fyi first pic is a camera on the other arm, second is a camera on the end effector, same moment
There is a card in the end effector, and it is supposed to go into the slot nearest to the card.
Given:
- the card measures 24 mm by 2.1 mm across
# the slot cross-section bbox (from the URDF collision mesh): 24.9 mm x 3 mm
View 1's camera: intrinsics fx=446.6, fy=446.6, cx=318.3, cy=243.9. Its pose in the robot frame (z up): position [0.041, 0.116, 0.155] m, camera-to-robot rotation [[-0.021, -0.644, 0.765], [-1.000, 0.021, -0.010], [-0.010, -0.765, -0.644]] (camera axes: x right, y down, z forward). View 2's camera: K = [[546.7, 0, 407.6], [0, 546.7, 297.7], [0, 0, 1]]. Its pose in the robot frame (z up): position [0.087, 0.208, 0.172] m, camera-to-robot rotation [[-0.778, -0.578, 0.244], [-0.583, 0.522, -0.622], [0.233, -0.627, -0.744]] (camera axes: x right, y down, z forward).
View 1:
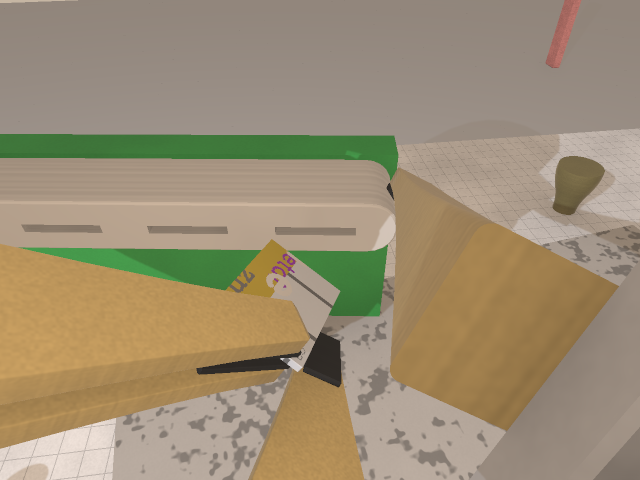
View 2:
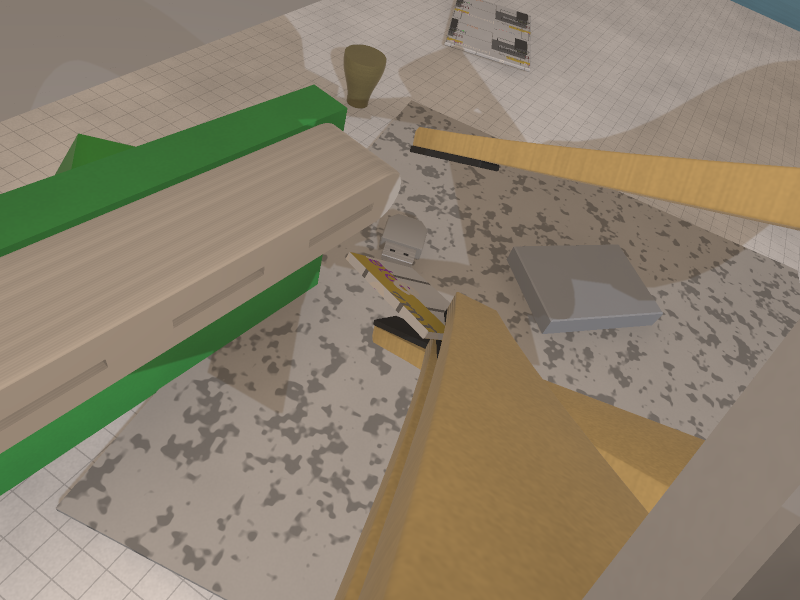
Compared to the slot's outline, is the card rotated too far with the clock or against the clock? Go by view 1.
with
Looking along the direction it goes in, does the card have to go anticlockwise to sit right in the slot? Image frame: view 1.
Yes
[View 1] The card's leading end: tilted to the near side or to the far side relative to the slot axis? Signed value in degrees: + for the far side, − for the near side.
+11
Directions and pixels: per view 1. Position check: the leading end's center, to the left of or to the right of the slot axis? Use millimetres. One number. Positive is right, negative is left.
-2.5
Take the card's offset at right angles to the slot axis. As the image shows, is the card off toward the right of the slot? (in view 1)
No
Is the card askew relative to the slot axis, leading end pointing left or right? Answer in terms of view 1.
right
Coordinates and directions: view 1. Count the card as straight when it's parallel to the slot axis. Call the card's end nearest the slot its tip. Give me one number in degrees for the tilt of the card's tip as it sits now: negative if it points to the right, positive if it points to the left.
-17°
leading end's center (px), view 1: (304, 267)
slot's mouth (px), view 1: (315, 231)
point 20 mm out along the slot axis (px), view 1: (312, 276)
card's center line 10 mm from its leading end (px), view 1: (291, 285)
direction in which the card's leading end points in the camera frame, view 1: [0.30, -0.44, 0.84]
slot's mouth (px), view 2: (342, 224)
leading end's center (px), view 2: (380, 263)
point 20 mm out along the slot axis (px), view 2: (397, 267)
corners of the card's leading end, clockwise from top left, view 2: (349, 251), (411, 267), (407, 273), (345, 258)
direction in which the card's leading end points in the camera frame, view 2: [-0.58, -0.57, 0.58]
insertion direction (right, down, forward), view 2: [-0.75, -0.60, 0.28]
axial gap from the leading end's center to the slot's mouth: 16.2 mm
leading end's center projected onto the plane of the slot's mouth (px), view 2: (336, 227)
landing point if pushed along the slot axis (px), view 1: (307, 231)
